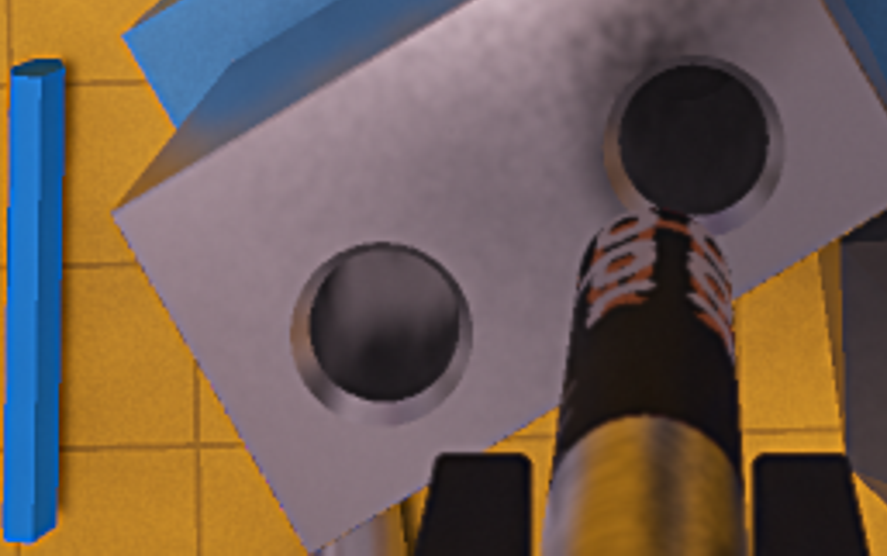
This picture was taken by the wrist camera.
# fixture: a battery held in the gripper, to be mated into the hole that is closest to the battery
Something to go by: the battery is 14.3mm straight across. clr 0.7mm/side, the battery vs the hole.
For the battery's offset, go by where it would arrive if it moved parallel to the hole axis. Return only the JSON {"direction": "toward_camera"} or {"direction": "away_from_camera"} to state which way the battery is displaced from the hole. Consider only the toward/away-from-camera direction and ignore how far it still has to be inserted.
{"direction": "away_from_camera"}
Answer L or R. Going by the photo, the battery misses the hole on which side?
L
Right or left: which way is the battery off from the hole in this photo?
It's off to the left.
